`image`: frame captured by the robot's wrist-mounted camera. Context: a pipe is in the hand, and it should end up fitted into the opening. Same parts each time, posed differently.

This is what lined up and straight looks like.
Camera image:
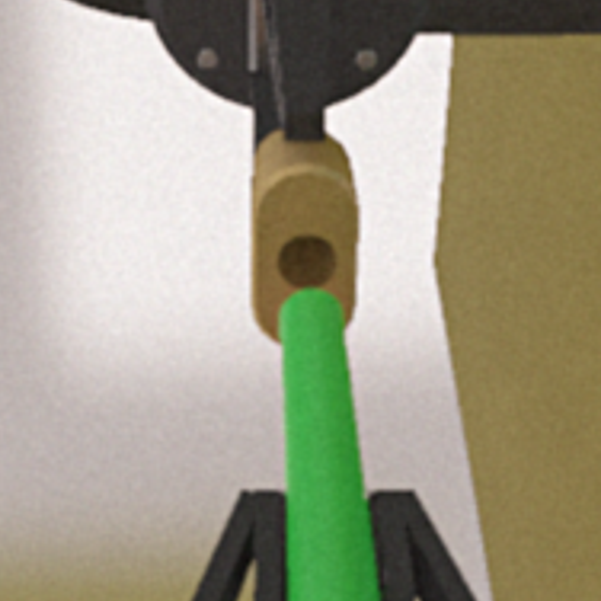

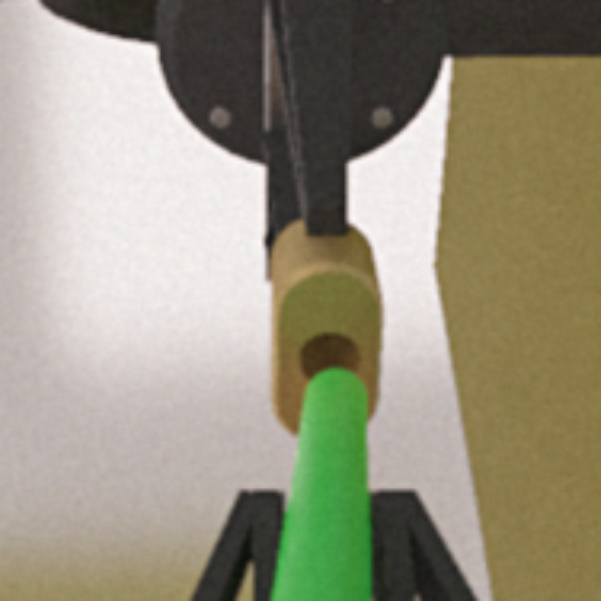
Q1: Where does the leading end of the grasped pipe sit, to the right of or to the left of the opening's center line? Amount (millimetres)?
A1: right, 0.4 mm
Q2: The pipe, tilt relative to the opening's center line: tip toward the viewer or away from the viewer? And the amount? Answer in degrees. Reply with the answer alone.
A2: away, 18°
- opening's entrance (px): [329, 359]

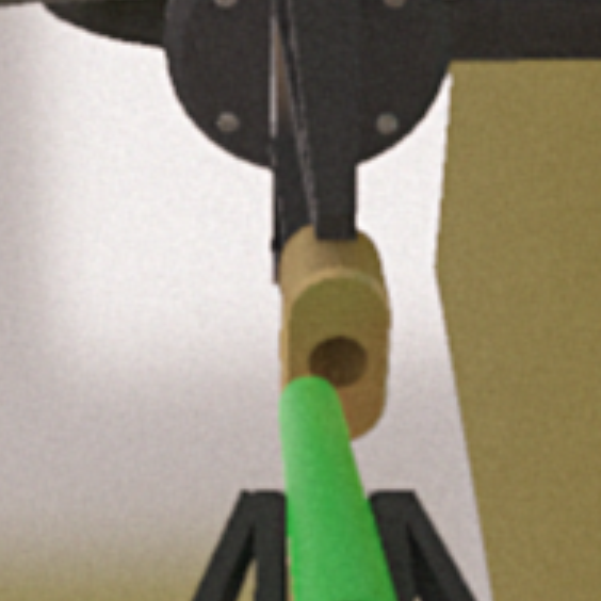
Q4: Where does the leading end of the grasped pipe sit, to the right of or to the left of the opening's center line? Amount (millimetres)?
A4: left, 5.2 mm
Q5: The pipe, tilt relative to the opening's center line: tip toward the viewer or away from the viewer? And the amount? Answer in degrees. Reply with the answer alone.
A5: away, 19°
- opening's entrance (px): [338, 362]

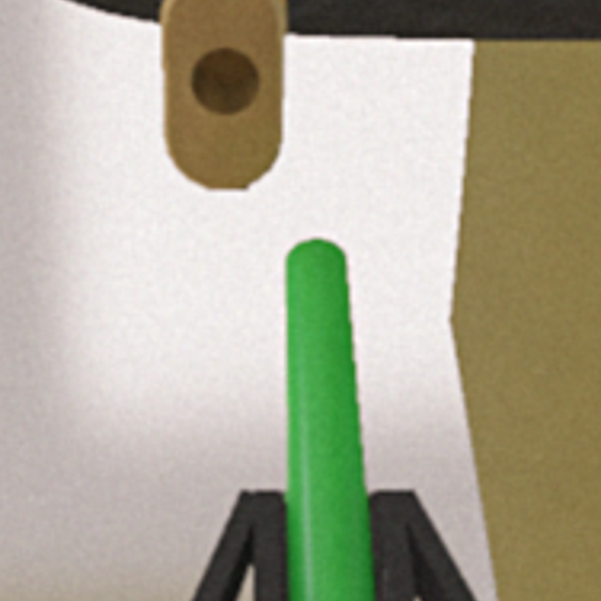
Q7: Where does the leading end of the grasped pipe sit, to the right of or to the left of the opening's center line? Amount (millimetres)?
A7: right, 13.2 mm
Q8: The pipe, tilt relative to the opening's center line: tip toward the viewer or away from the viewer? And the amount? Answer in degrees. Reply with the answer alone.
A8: toward, 16°
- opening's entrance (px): [225, 81]

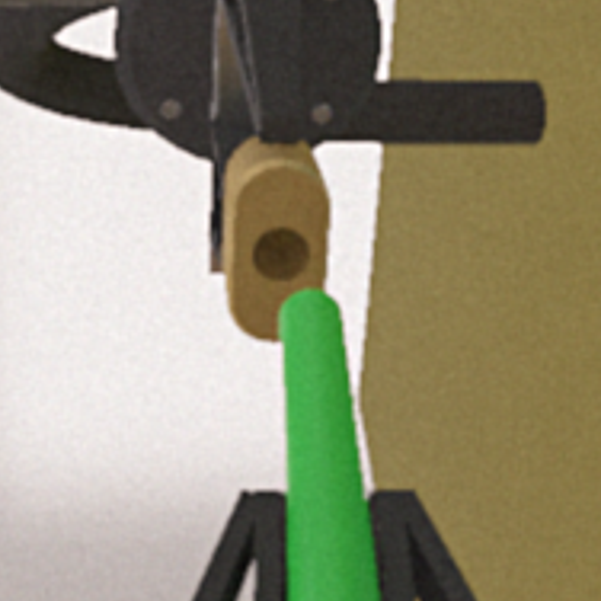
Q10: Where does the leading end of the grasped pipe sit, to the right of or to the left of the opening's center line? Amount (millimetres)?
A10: right, 2.5 mm
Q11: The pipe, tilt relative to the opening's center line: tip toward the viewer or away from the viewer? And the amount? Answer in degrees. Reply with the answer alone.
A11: toward, 6°
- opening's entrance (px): [281, 255]

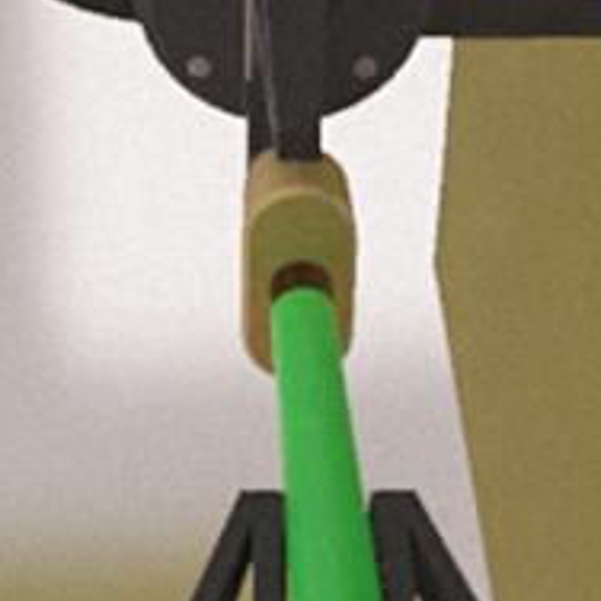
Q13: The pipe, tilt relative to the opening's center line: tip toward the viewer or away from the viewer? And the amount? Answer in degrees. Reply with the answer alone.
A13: 0°
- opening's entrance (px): [301, 289]

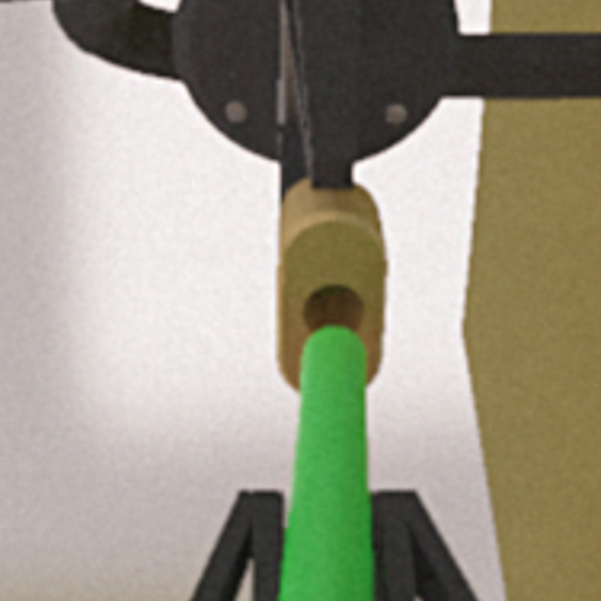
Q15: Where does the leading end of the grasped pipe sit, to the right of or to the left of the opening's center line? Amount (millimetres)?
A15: left, 0.4 mm
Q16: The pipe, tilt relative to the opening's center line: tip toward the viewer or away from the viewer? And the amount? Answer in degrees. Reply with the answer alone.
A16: away, 5°
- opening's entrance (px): [333, 312]
